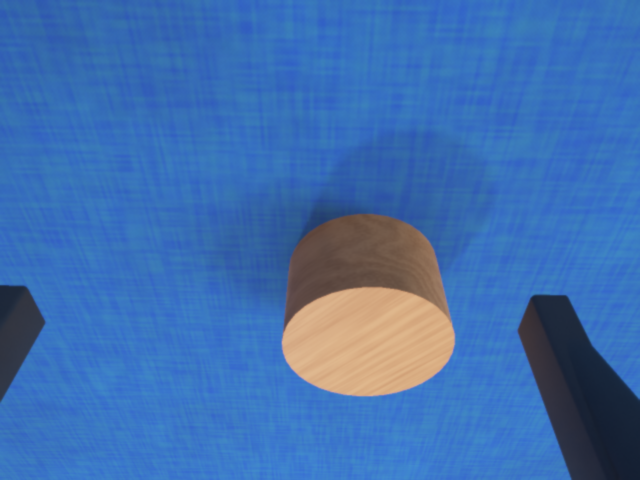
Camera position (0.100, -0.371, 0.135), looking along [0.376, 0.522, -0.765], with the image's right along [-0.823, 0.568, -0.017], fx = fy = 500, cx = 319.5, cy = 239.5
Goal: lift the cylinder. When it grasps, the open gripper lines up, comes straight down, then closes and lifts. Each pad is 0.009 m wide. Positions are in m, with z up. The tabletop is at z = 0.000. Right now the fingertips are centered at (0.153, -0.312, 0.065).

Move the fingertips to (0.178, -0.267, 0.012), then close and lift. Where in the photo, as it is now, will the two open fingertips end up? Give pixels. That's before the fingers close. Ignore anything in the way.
(170, 294) and (454, 299)

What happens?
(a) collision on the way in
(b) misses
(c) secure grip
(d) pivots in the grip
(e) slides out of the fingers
c

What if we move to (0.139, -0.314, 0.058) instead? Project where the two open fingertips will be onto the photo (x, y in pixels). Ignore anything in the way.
(84, 249) and (573, 258)
